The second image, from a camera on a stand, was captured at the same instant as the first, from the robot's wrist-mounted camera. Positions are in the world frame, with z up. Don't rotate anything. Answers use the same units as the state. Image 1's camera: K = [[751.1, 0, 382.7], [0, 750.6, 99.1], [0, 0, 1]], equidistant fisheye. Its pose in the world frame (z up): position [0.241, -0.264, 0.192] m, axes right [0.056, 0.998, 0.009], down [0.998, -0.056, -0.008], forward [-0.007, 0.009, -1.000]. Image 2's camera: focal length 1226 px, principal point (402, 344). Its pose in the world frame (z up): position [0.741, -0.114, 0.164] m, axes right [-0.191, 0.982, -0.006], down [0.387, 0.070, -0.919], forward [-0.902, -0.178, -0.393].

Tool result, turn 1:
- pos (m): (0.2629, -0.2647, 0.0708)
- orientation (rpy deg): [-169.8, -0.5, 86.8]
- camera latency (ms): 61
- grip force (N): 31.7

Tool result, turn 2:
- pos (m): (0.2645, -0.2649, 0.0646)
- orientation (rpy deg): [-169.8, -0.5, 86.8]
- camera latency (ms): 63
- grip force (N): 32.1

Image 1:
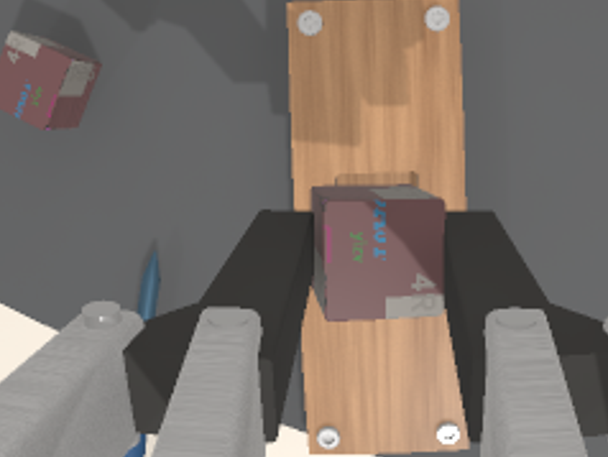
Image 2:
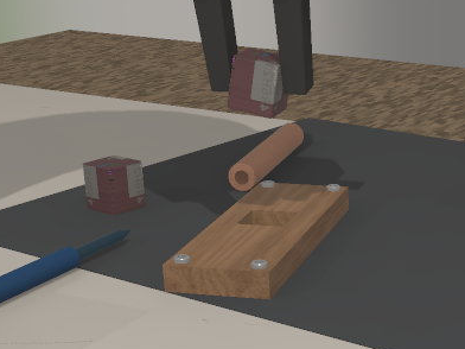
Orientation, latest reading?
[-169.8, -0.5, 86.8]
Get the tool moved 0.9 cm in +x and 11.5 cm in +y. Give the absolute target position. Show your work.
Now at (0.2645, -0.2649, 0.0646)
Move by (0.0090, 0.1150, 0.0000)
x: 0.2645 + 0.0090 = 0.2735
y: -0.2649 + 0.1150 = -0.1499
z: 0.0646 + 0.0000 = 0.0646
Final answer: (0.2735, -0.1499, 0.0646)
